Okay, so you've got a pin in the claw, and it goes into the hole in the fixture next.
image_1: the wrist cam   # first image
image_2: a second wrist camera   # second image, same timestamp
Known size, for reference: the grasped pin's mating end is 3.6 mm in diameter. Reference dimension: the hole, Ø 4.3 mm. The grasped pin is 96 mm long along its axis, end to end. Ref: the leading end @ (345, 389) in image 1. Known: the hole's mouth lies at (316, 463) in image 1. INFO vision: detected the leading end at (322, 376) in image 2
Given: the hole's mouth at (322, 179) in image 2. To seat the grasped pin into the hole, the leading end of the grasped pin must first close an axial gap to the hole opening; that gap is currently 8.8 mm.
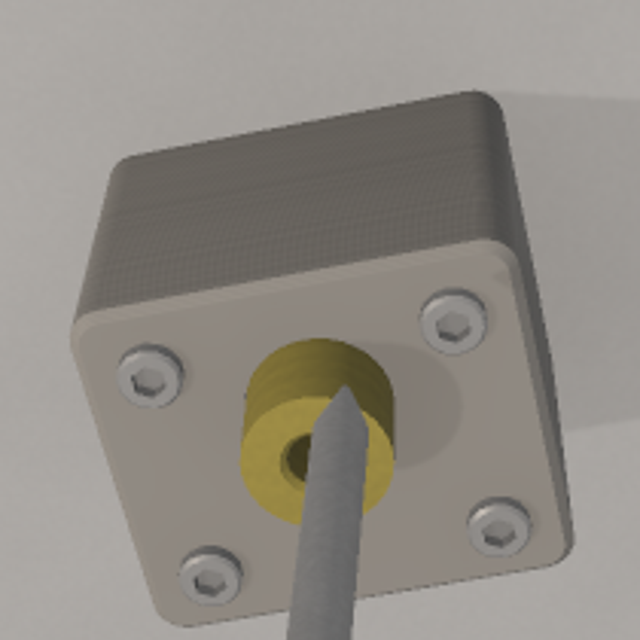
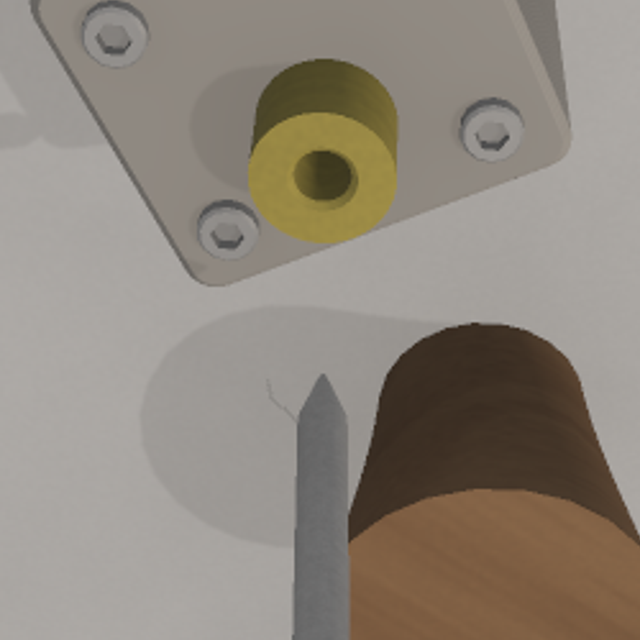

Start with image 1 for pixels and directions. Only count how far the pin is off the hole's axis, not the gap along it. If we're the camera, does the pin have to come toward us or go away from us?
away from us
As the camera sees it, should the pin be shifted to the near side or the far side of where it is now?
the far side
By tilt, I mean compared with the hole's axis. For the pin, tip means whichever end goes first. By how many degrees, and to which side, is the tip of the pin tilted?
2.1° to the right
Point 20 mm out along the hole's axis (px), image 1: (308, 631)
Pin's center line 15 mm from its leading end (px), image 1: (332, 515)
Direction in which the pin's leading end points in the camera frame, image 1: [0.04, -0.50, 0.86]
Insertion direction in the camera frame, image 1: [0.01, -0.51, 0.86]
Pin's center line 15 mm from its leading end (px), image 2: (322, 504)
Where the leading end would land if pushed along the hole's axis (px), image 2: (327, 310)
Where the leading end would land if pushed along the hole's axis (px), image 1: (347, 324)
